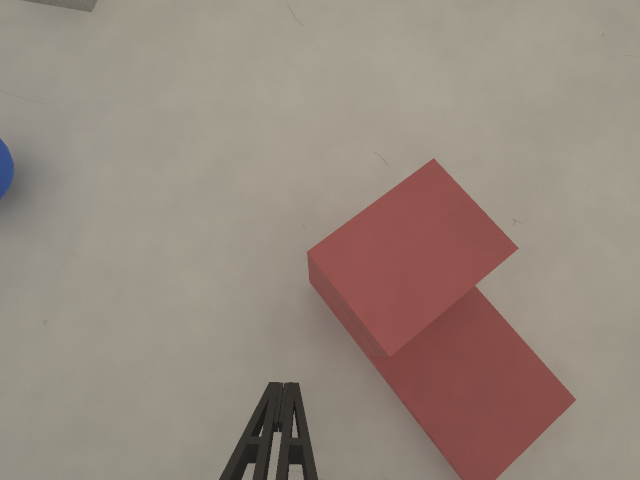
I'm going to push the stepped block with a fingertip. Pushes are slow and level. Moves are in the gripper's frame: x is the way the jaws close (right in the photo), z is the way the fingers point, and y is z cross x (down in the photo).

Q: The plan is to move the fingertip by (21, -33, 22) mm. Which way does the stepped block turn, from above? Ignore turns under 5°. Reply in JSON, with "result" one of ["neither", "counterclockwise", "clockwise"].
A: {"result": "clockwise"}

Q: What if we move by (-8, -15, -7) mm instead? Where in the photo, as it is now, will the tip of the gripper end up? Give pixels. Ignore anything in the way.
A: (259, 362)

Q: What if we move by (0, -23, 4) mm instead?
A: (284, 327)
